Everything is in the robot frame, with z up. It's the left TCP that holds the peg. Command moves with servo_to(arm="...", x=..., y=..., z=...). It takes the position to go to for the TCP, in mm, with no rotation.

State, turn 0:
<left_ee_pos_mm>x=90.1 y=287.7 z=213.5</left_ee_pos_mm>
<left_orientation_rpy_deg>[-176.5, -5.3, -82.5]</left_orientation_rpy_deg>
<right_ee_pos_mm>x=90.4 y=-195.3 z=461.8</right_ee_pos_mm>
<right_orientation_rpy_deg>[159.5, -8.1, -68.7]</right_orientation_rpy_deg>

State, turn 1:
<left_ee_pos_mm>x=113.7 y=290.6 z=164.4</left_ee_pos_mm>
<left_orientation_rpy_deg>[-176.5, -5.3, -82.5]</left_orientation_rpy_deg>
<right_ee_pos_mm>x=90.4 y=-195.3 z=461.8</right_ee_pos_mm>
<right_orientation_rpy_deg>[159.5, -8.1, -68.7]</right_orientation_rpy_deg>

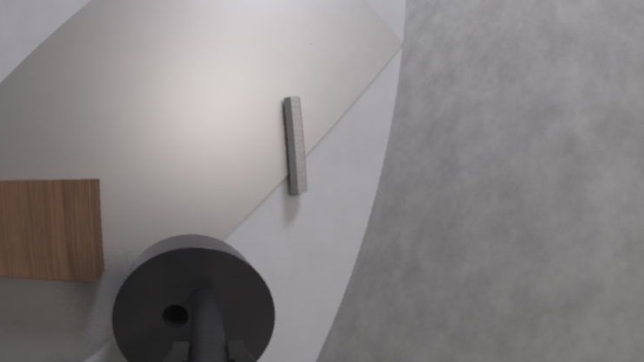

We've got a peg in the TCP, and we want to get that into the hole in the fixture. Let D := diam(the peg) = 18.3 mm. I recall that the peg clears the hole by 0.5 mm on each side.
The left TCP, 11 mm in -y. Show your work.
Now at x=113.7 y=290.6 z=164.4
Move by x=0.0 y=-11.0 z=0.0
x: 113.7 + 0.0 = 113.7
y: 290.6 - 11.0 = 279.6
z: 164.4 + 0.0 = 164.4
So: servo_to(arm="left", x=113.7, y=279.6, z=164.4)
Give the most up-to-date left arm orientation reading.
[-176.5, -5.3, -82.5]
